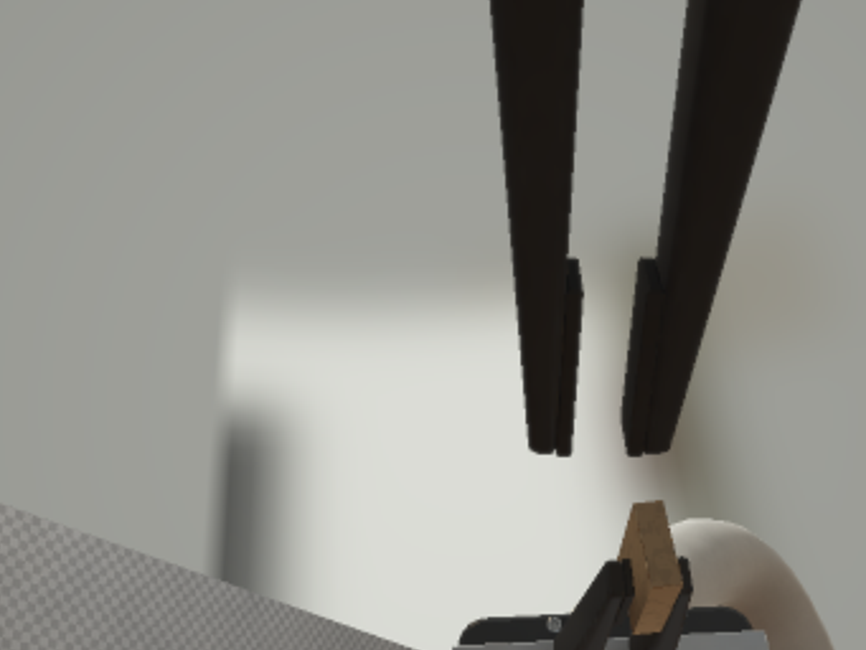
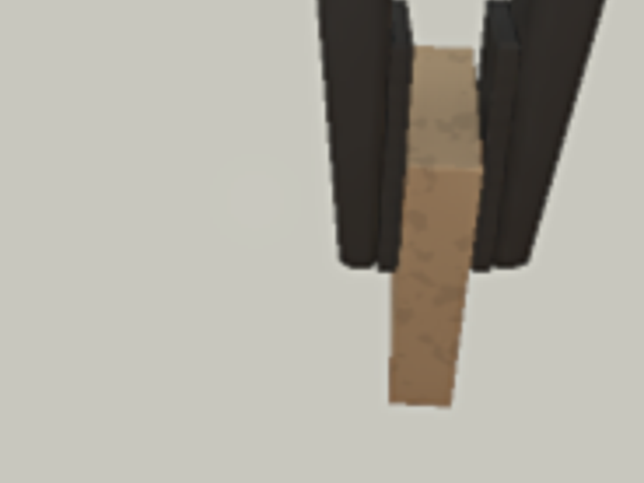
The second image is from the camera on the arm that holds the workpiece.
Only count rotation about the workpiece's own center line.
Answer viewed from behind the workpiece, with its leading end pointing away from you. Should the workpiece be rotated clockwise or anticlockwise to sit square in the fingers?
anticlockwise
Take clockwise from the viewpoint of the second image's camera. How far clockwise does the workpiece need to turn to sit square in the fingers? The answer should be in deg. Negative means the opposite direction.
-4
